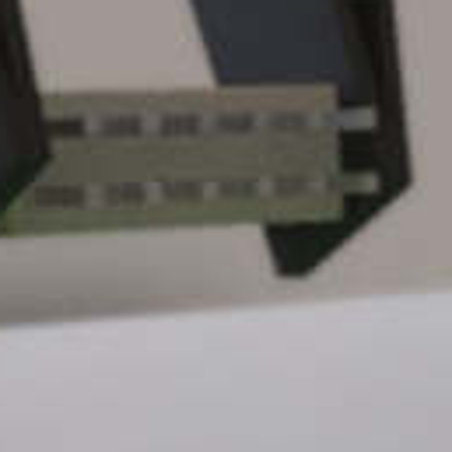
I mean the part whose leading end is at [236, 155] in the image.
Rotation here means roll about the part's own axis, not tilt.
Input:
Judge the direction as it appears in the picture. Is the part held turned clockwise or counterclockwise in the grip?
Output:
Counterclockwise
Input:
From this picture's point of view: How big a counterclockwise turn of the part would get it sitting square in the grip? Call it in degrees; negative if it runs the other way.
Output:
-5
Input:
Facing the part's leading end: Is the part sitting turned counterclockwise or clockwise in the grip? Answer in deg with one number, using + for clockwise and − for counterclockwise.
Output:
-5
